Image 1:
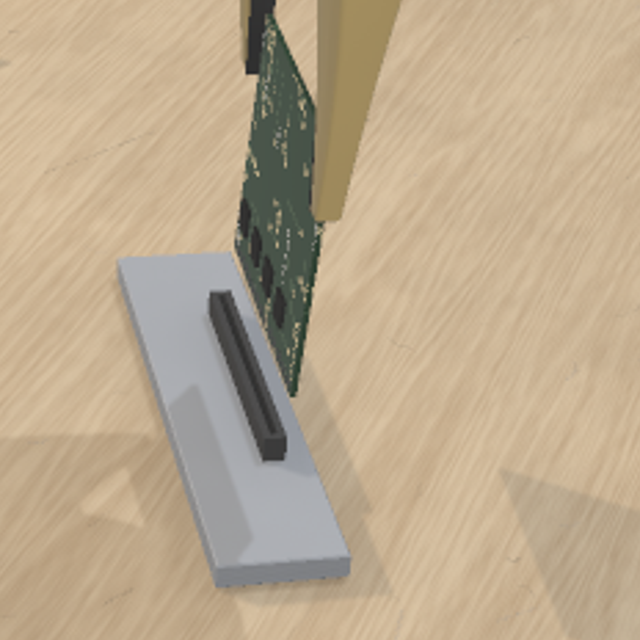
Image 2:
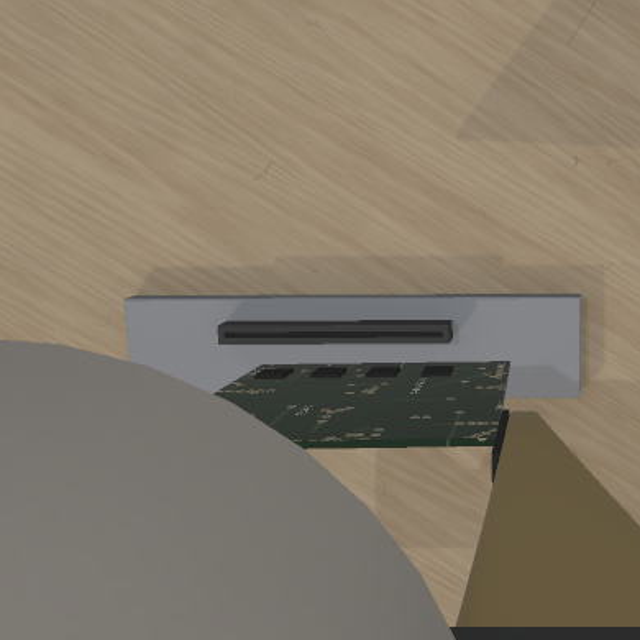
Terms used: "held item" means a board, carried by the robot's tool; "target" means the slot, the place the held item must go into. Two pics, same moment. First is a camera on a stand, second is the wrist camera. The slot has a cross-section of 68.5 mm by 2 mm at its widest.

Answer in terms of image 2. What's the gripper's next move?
Swing the board's back end 2.1 degrees to the left and 3.3 degrees toward the bottom of the picture, pivoting on its leading end. Shift the board 23 mm to the left and 2 mm toward the top of the picture. Then slide it straight in.
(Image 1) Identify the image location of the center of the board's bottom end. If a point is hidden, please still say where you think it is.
(263, 319)
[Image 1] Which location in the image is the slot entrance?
(246, 361)
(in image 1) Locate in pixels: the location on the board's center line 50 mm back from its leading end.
(289, 147)
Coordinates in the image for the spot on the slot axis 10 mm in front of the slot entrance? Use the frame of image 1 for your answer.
(248, 329)
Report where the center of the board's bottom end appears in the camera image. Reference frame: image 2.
(386, 365)
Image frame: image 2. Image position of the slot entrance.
(333, 334)
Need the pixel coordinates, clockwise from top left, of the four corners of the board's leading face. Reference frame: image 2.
(267, 364), (505, 361), (505, 366), (267, 369)
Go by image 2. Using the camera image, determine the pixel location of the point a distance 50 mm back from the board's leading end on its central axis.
(339, 416)
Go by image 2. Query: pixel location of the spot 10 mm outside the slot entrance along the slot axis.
(323, 342)
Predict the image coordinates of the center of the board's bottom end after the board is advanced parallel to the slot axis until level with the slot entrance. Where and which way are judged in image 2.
(407, 341)
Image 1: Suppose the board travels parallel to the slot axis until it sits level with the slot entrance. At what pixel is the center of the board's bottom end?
(257, 410)
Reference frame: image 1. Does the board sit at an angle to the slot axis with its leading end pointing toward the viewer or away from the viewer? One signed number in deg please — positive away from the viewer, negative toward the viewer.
1.2
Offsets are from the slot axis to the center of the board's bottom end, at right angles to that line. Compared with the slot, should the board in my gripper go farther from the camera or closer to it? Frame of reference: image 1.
It should go farther from the camera.
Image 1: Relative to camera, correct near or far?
Far
